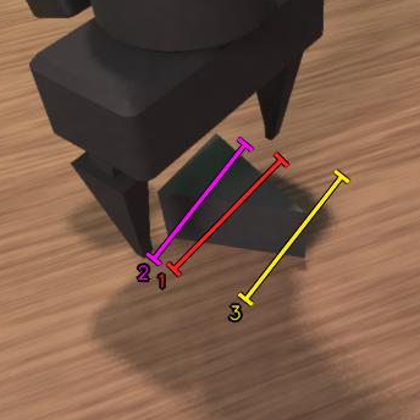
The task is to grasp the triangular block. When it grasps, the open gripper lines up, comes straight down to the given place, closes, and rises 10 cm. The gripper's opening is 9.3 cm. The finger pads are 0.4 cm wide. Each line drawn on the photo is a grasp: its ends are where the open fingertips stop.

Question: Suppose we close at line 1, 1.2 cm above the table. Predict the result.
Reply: It's held firmly, and lifts cleanly.
